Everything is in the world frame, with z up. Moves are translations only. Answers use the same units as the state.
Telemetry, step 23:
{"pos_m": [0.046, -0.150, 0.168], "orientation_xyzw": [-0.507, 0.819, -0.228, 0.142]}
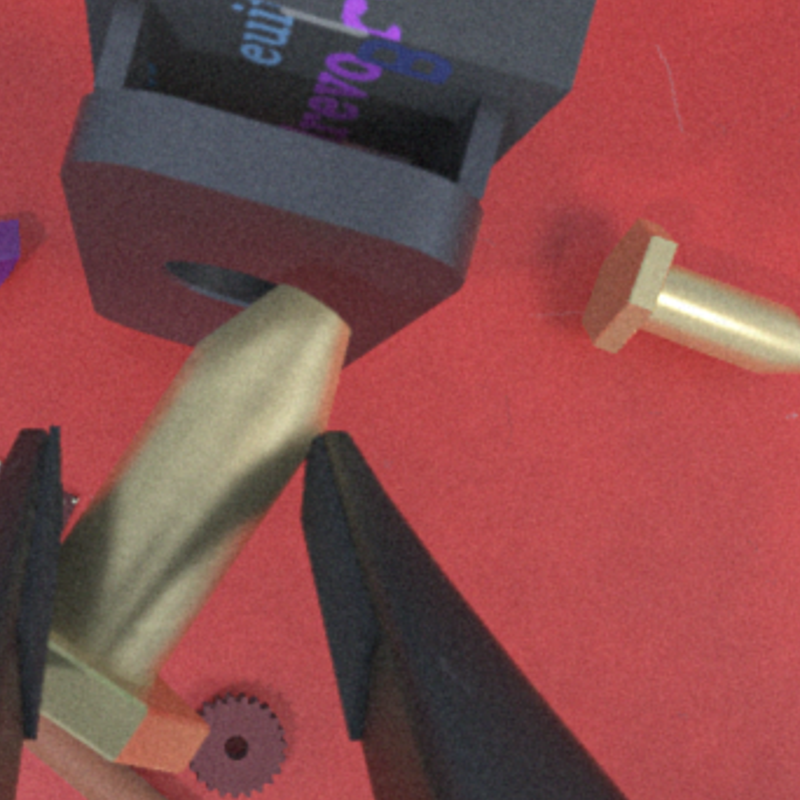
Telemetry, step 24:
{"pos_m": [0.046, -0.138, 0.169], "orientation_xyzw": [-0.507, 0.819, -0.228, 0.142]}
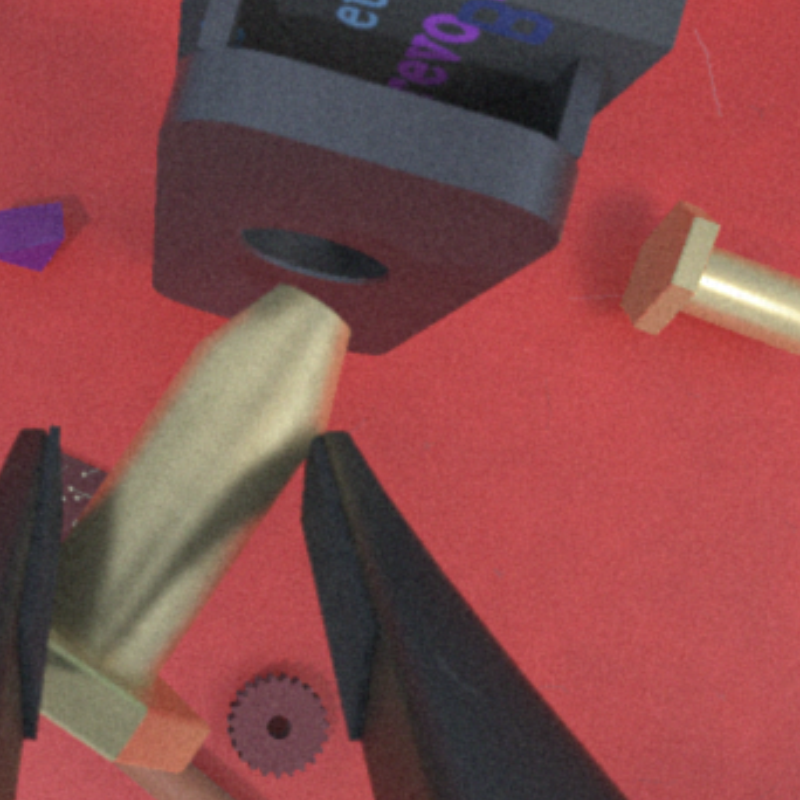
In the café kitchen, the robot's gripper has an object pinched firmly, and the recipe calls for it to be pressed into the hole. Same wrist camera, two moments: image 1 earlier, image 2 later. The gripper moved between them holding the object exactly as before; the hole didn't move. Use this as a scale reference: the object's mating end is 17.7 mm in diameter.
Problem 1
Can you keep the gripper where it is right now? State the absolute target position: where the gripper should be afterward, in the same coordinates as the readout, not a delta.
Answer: [0.046, -0.138, 0.169]

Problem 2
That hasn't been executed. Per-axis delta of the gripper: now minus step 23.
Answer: [0.000, 0.012, 0.001]

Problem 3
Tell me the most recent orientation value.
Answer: [-0.507, 0.819, -0.228, 0.142]
